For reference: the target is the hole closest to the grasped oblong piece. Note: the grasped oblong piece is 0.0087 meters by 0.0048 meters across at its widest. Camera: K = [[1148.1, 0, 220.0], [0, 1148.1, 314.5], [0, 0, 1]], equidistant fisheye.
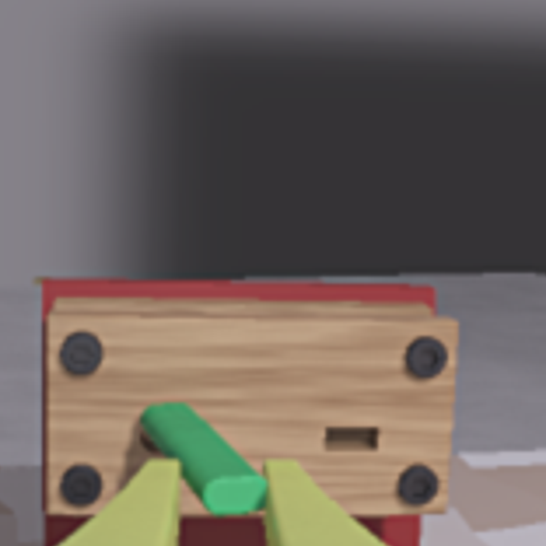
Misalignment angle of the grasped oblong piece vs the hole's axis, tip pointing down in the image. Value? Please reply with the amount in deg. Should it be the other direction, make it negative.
-1
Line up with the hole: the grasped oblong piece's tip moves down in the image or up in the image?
Down
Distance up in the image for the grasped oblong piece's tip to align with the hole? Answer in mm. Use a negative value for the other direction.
-4
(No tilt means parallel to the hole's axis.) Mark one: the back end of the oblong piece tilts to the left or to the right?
right
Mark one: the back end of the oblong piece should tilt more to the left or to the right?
left
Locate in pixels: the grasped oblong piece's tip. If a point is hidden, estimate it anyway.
(167, 417)
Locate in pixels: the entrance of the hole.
(168, 438)
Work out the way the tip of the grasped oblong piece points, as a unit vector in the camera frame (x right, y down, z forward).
[-0.25, -0.14, 0.96]
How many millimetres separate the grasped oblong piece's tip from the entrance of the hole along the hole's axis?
Unclear when looking along the axis: probably 0 to 17 mm. A look from the side would settle it.
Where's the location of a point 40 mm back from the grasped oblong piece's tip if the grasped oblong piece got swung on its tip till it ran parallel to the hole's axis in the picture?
(178, 491)
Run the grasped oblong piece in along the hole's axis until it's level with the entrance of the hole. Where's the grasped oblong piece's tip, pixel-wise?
(166, 414)
